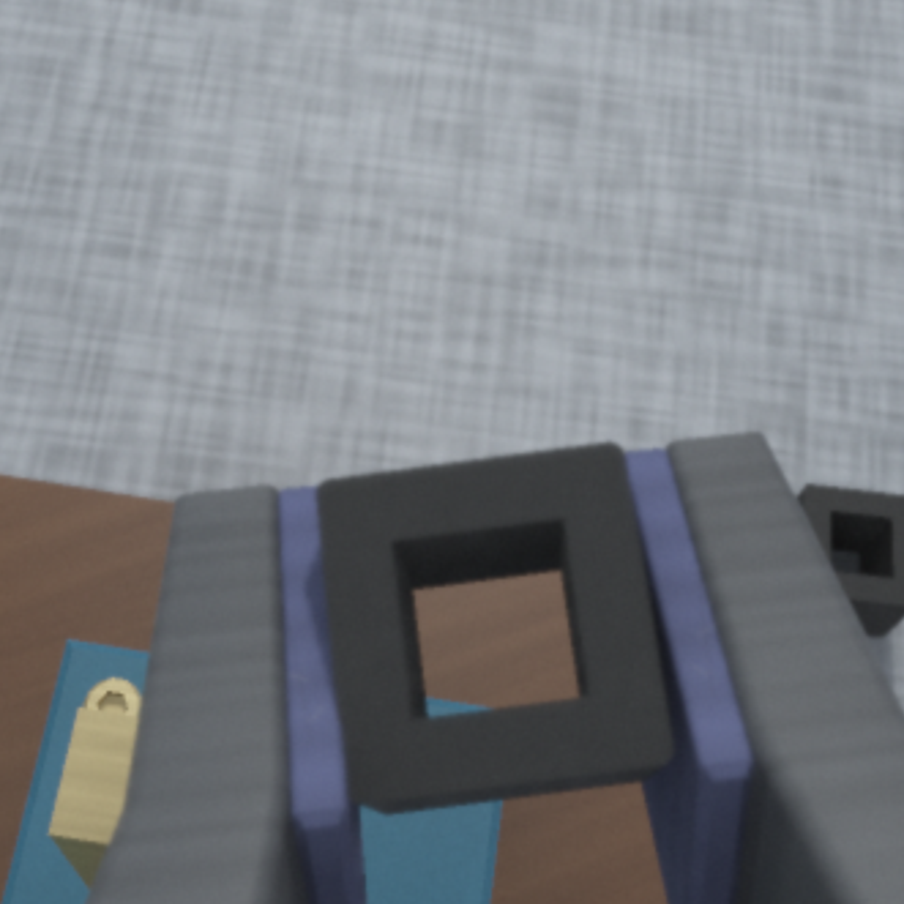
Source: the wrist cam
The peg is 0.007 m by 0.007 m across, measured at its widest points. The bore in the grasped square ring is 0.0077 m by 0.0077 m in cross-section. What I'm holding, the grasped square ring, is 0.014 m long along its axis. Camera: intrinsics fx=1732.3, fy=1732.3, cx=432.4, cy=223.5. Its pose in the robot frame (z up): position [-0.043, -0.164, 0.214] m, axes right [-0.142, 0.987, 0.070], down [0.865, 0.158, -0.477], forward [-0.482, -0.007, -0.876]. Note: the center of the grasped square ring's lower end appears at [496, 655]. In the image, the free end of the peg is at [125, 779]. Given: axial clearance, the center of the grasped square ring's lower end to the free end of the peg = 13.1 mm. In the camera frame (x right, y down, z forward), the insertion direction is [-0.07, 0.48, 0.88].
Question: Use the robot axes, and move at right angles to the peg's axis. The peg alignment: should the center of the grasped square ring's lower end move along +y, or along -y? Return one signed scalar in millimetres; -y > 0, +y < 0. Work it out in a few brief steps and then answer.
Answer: Move right ≈ -19.8 mm, along [-0.14, 0.99, 0.00]
Move down in the image ≈ 4.0 mm, along [0.99, 0.14, 0.00]
y: -19.8 × 0.99 + 4.0 × 0.14 = -19.0 mm
=> 19.0
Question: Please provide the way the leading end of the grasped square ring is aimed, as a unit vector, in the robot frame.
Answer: [-0.15, 0.11, -0.98]
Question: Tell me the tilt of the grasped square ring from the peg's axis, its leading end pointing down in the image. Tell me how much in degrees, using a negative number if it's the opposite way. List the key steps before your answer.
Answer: Leading end at [496, 655]
10 mm back along its center line: [491, 630]
If it were straight, that would be at [519, 600]
The difference has a component of 29.3 px down in the image
At about 21.3 px/mm, that's 29.3 / 21.3 = 1.4 mm
Its rear end leans asin(1.4 / 10) = 8° that way, so its leading end points up in the image
=> -8
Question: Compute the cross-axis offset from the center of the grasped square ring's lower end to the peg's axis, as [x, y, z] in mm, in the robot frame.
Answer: [6.7, -19.0, 0.0]
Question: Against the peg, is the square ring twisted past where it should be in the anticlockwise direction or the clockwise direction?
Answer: anticlockwise
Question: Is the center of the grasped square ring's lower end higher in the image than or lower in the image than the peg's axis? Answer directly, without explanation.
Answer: higher
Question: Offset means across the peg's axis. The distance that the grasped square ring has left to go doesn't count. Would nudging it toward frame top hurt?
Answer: Yes
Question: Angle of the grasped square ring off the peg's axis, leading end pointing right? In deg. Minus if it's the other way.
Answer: 7
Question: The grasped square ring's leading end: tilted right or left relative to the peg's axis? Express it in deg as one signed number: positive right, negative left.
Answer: 7
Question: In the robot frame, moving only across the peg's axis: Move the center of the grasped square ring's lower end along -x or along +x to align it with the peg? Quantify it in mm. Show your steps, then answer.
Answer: Move right ≈ -19.8 mm, along [-0.14, 0.99, 0.00]
Move down in the image ≈ 4.0 mm, along [0.99, 0.14, 0.00]
x: -19.8 × -0.14 + 4.0 × 0.99 = 6.7 mm
=> +x, 6.7 mm
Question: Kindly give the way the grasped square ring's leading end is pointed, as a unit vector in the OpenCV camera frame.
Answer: [0.06, 0.35, 0.93]
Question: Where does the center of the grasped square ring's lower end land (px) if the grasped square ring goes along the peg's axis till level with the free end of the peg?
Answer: [473, 714]
